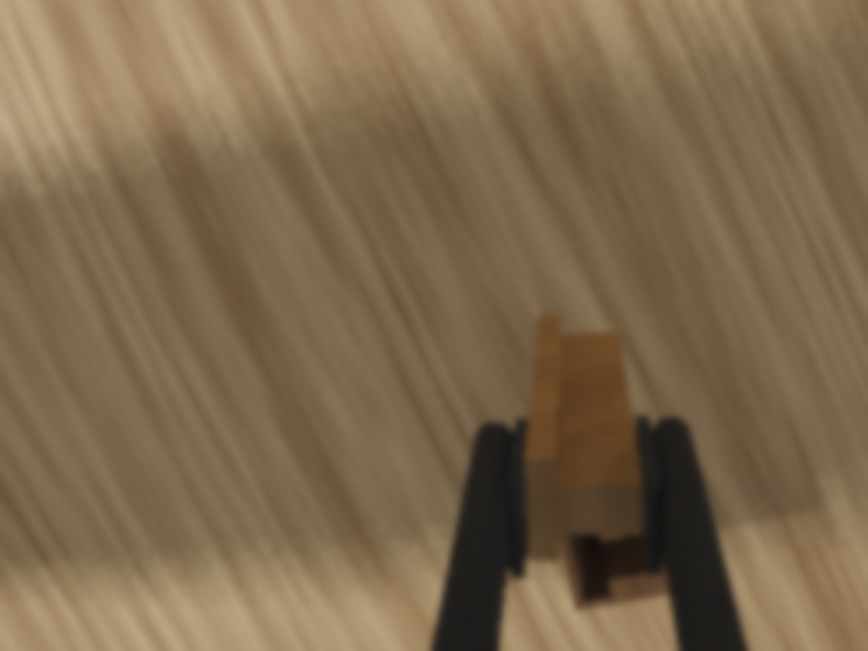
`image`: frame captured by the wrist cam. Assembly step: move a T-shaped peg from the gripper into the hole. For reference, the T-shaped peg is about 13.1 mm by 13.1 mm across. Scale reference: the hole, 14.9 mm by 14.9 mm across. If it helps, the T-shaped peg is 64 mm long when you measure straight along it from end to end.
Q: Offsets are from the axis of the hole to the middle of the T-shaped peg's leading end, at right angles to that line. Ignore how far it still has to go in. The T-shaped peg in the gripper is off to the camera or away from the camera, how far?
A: To the camera, 39.5 mm.

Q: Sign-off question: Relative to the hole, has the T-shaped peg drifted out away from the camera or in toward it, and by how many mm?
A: In toward the camera, 39.5 mm

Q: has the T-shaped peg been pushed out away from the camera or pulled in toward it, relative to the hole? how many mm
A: pulled in toward the camera, 39.5 mm

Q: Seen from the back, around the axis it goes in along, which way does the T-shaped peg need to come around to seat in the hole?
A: Counterclockwise

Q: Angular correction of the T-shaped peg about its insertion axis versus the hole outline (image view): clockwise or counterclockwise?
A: counterclockwise

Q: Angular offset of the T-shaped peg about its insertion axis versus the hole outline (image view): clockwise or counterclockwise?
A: clockwise

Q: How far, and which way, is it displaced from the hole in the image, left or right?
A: 4.3 mm left
